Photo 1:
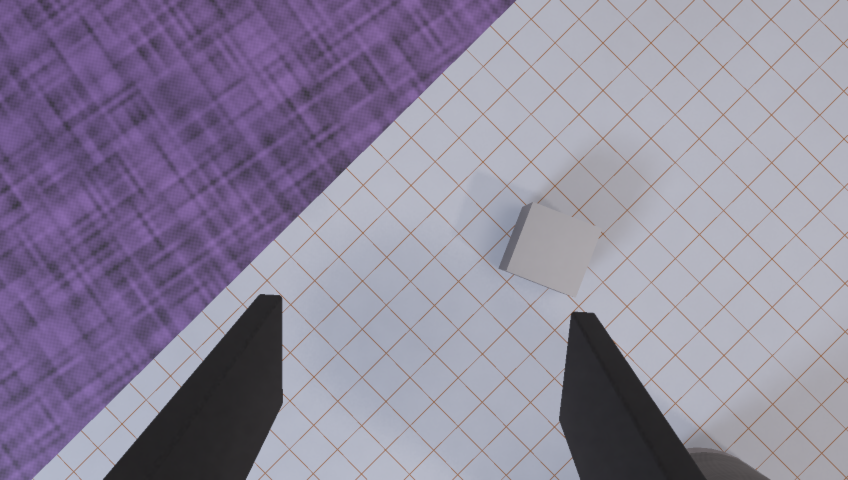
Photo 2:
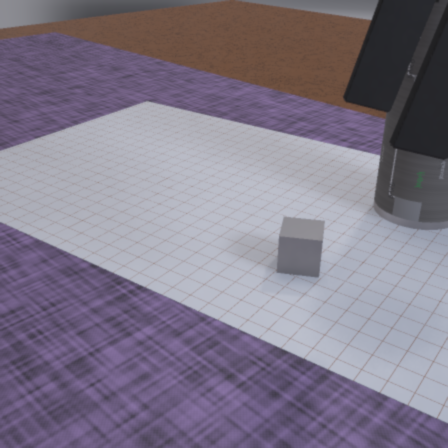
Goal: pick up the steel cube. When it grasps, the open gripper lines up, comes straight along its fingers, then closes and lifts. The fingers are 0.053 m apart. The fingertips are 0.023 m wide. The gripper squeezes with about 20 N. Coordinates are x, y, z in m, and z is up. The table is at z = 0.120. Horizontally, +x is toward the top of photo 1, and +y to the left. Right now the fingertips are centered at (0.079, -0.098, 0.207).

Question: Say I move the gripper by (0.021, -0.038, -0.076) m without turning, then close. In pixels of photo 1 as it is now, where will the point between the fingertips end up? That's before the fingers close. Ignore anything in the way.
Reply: (548, 247)

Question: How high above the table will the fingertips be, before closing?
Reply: 0.011 m

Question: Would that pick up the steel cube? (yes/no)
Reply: yes
